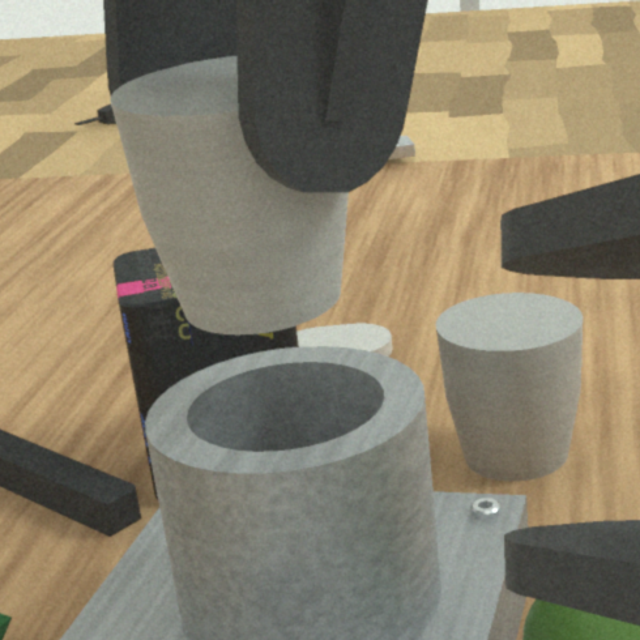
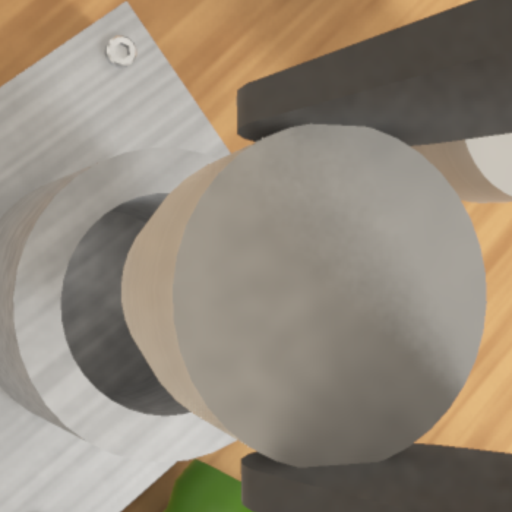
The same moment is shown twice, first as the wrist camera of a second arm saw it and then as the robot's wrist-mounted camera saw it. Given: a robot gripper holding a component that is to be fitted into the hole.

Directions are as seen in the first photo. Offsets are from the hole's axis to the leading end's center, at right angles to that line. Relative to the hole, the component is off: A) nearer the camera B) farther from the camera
B
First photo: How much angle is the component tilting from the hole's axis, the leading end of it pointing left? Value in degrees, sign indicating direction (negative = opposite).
-1
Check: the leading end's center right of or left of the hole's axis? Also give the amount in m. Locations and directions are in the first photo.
left, 0.0011 m
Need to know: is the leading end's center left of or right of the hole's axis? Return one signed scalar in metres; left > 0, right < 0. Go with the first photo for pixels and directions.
0.0011
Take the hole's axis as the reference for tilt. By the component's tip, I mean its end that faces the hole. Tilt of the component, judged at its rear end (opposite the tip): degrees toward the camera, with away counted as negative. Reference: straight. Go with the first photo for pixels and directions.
2°
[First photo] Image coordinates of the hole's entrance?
[286, 403]
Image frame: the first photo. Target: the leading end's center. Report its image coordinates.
[263, 300]
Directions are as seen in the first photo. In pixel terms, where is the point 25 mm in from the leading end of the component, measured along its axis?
[230, 107]
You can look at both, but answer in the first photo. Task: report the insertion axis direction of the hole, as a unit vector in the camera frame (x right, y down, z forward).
[0.07, 0.91, 0.41]
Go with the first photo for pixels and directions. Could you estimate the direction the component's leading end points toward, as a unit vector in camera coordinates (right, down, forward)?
[0.09, 0.89, 0.44]
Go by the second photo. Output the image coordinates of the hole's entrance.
[169, 304]
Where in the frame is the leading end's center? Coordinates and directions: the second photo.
[214, 290]
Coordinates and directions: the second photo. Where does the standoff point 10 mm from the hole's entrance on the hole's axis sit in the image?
[201, 305]
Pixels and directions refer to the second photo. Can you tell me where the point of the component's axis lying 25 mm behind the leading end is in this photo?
[321, 295]
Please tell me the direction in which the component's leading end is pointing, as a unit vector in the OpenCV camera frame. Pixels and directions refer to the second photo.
[-0.33, 0.02, 0.94]
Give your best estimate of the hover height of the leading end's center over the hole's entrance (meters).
0.0142 m
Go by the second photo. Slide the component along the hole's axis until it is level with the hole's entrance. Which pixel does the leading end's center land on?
[167, 289]
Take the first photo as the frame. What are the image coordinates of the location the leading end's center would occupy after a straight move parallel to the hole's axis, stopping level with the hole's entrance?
[277, 400]
